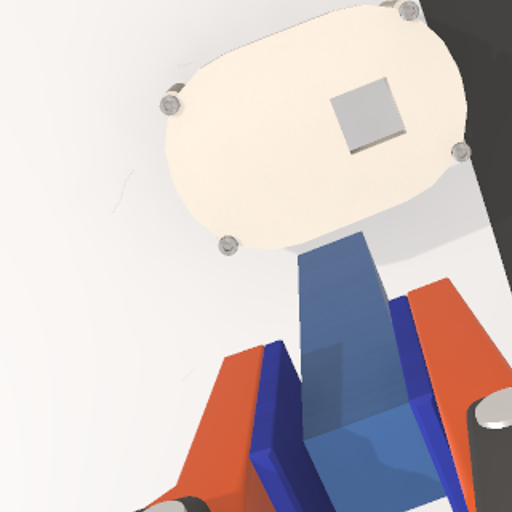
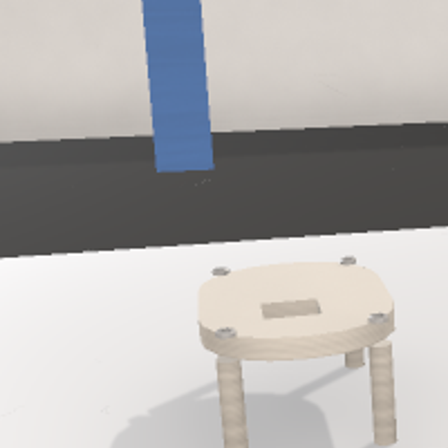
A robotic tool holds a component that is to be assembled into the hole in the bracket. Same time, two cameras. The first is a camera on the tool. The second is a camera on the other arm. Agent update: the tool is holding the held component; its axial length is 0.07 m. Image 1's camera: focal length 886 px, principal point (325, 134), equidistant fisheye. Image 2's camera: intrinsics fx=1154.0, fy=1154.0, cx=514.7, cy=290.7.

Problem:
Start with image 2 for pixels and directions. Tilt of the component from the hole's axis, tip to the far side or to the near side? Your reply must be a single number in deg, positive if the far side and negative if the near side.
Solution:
-3
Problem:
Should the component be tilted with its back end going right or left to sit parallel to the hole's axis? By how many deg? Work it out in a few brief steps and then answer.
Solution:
Tip at (185, 167)
30 mm back along its center line: (174, 30)
If it were straight, that would be at (171, 30)
The difference has a component of 2.4 px right
At about 4.79 px/mm, that's 2.4 / 4.79 = 0.5 mm
Its back end leans asin(0.5 / 30) = 1° that way, so its tip points left
So: left, 1°
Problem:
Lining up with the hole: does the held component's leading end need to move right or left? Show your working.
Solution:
Tip at (185, 167), hole at (290, 308)
Gap along the axis ≈ 30.0 mm
Pushed straight in, it lands at (198, 296)
Its miss has a component of 90.6 px left
Scale that way ≈ 4.56 px/mm
Offset = 90.6 / 4.56 = 19.9 mm
So: right
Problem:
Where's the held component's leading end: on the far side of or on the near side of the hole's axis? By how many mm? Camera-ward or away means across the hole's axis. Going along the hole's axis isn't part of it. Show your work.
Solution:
Tip at (185, 167), hole at (290, 308)
Gap along the axis ≈ 30.0 mm
Pushed straight in, it lands at (198, 296)
Its miss has a component of 19.9 px to the far side
Scale that way ≈ 1.19 px/mm
Offset = 19.9 / 1.19 = 16.7 mm
So: far side, 16.7 mm
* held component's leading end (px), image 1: (342, 273)
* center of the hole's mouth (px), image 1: (368, 116)
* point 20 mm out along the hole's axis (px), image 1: (383, 128)
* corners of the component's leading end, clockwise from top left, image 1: (297, 255), (361, 230), (385, 291), (322, 315)
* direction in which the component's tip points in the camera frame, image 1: [-0.04, -0.13, 0.99]
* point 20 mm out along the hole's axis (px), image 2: (283, 220)
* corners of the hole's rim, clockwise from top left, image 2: (260, 303), (316, 298), (322, 313), (263, 319)
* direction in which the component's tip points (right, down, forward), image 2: [0.02, 0.98, 0.22]
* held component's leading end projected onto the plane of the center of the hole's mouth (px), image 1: (326, 232)
